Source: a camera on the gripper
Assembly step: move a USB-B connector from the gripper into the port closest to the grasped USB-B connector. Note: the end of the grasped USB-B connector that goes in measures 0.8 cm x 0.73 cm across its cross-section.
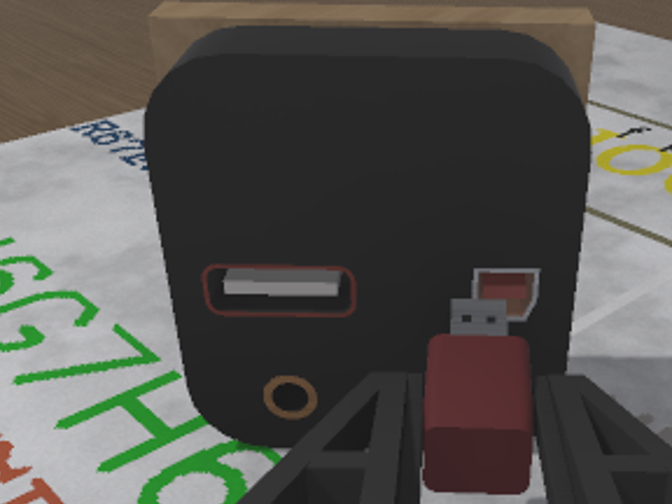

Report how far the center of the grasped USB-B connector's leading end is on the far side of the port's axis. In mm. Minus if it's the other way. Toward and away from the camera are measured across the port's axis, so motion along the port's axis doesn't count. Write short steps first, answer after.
Tip at [478, 319], port at [504, 294]
Gap along the axis ≈ 0.3 mm
Pushed straight in, it lands at [478, 318]
Its miss has a component of 21.0 px further from the camera
Scale that way ≈ 5.74 px/mm
Offset = 21.0 / 5.74 = 3.7 mm
Final answer: 3.7
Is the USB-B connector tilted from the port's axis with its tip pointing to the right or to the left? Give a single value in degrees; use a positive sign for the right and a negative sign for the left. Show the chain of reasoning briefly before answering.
Tip at [478, 319]
30 mm back along its center line: [477, 450]
If it were straight, that would be at [485, 448]
The difference has a component of 8.3 px to the left
At about 8.11 px/mm, that's 8.3 / 8.11 = 1.0 mm
Its tail end leans asin(1.0 / 30) = 2° that way, so its tip points to the right
Final answer: 2
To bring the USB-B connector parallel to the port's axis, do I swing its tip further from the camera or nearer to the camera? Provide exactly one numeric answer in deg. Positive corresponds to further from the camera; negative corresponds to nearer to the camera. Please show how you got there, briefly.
Tip at [478, 319]
30 mm back along its center line: [477, 450]
If it were straight, that would be at [485, 448]
The difference has a component of 2.0 px further from the camera
At about 6.22 px/mm, that's 2.0 / 6.22 = 0.3 mm
Its tail end leans asin(0.3 / 30) = 1° that way, so its tip points nearer to the camera
Final answer: 1
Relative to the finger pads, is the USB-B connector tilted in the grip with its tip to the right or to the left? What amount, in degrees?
right, 2°
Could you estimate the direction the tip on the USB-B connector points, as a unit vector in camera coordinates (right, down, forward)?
[0.04, -0.59, 0.81]
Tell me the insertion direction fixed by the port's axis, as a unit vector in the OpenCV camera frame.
[0.01, -0.57, 0.82]
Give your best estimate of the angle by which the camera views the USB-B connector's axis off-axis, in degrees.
33°
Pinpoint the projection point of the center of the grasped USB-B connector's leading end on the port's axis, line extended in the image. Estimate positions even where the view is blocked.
[505, 295]
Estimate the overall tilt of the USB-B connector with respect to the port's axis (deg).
2°
